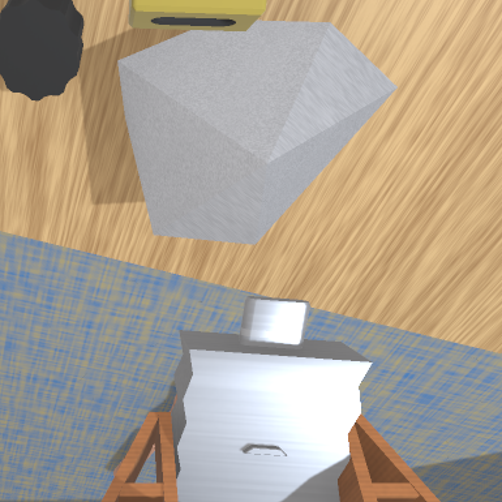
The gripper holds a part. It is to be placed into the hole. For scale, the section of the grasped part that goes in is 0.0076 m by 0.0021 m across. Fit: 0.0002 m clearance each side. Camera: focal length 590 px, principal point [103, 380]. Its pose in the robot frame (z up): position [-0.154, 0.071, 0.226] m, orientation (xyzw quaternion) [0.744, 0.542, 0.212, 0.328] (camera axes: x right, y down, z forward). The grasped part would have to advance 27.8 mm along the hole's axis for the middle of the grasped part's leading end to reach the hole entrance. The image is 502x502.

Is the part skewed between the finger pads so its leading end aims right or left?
right
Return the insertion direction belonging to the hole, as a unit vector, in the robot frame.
[-0.84, 0.29, -0.46]
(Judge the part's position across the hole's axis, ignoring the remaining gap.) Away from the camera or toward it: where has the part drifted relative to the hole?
Away from it
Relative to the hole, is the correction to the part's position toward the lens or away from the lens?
Toward the lens
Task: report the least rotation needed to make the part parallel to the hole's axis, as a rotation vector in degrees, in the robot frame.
[-1, 1, 2]
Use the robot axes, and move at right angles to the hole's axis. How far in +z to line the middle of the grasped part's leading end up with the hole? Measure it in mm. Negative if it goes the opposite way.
1.0
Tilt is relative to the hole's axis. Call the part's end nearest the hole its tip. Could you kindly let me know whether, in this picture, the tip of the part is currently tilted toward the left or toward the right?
The tip is tilted toward the right.
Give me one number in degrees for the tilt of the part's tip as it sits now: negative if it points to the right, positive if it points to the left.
-3°
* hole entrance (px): [193, 21]
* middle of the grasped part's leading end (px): [278, 299]
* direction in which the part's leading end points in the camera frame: [0.08, -0.95, -0.32]
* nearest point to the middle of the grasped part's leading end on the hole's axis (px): [175, 297]
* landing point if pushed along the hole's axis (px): [311, 27]
